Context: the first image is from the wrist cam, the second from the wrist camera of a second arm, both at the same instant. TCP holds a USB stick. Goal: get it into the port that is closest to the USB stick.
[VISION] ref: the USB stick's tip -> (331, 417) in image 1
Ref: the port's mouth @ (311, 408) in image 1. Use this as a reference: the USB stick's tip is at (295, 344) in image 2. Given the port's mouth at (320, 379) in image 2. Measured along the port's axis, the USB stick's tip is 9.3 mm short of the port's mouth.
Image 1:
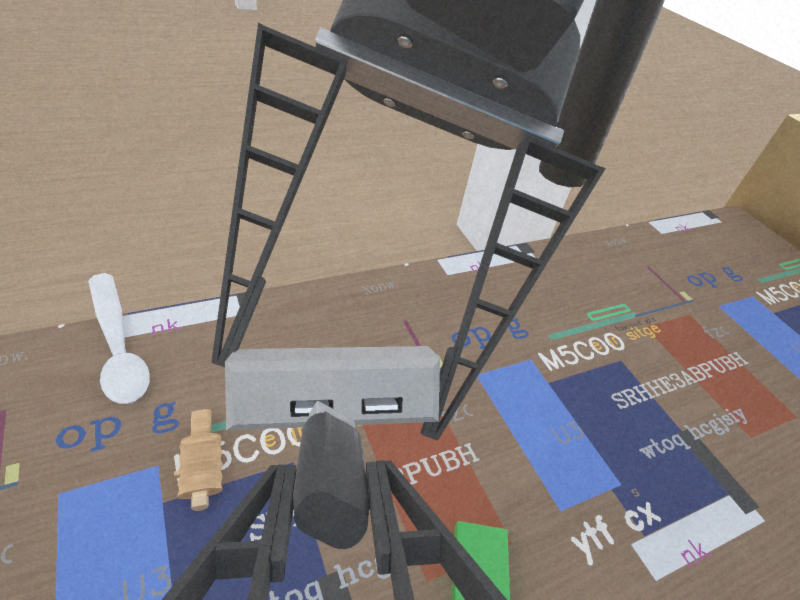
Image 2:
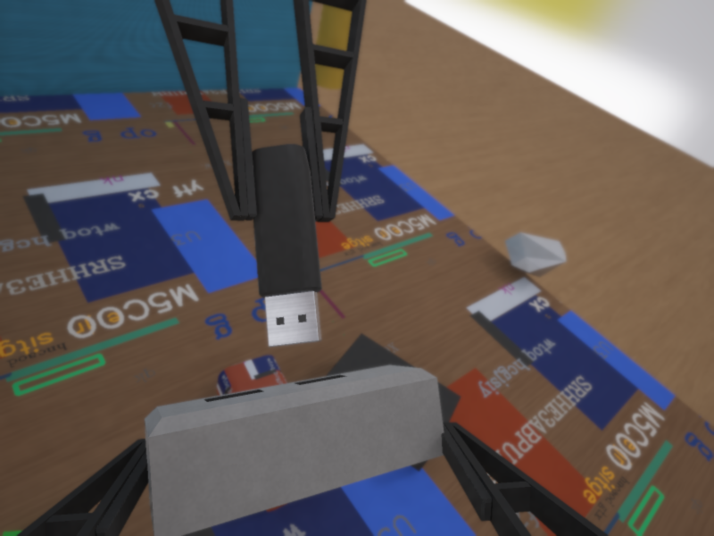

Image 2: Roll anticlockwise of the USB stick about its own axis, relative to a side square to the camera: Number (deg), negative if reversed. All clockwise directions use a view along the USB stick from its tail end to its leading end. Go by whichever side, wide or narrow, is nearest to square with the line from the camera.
-13
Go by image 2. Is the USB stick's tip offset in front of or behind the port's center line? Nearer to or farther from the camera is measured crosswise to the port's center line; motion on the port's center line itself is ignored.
In front
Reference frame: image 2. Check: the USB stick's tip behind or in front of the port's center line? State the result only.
In front
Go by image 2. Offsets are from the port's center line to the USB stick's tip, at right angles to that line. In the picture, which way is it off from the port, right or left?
left
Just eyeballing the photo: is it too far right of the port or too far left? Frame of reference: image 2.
It's too far left.
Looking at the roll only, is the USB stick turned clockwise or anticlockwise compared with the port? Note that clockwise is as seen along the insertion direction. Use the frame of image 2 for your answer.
Clockwise
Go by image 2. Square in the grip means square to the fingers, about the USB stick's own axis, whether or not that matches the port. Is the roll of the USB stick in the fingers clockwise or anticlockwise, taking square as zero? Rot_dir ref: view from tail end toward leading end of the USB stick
Clockwise
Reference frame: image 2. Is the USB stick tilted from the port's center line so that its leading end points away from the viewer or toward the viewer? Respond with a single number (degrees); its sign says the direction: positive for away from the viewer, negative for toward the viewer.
-4
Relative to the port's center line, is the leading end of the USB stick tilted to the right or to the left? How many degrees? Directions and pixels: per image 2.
0°
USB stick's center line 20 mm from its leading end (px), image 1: (331, 450)
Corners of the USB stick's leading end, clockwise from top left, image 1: (317, 400), (354, 420), (346, 434), (308, 413)
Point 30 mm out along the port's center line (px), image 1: (310, 448)
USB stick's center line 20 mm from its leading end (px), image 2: (288, 261)
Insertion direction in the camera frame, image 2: [0.11, 0.99, -0.10]
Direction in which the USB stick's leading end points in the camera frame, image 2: [0.11, 0.98, -0.16]
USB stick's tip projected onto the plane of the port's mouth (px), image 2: (299, 383)
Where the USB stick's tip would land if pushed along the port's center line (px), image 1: (331, 406)
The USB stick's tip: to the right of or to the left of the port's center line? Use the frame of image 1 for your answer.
Right
